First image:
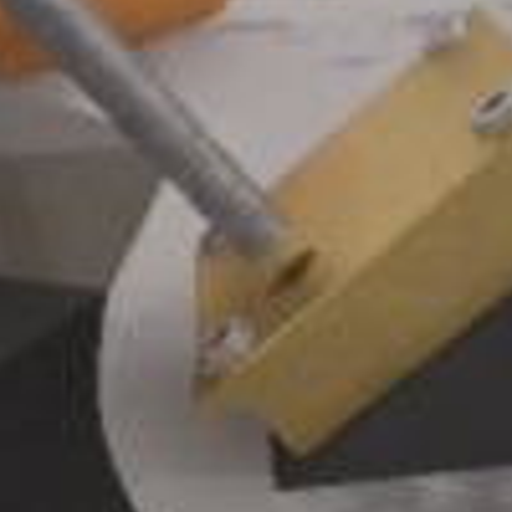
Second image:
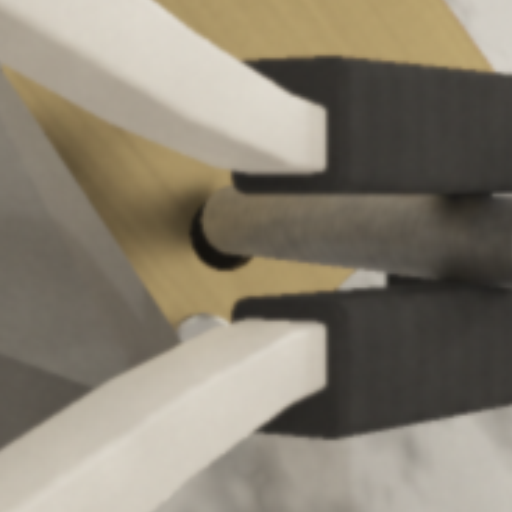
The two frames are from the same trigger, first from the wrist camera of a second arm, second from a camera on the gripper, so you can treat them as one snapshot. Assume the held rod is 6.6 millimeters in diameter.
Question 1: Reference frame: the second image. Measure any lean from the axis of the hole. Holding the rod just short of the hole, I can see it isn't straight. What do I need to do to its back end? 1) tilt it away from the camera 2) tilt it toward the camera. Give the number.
2
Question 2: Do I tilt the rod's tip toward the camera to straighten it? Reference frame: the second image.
No.
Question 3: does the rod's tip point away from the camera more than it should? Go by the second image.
no
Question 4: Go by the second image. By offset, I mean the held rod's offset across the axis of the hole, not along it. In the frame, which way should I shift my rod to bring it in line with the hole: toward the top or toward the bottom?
bottom
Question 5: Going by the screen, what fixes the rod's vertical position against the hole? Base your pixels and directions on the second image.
Bring it lower
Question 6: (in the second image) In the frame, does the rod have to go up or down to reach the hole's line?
It has to go down in the frame.
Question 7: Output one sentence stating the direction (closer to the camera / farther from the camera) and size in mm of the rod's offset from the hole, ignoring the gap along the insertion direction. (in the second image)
The rod is 0.8 mm closer to the camera.
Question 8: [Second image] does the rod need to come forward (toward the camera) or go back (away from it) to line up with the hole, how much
back, 0.8 mm
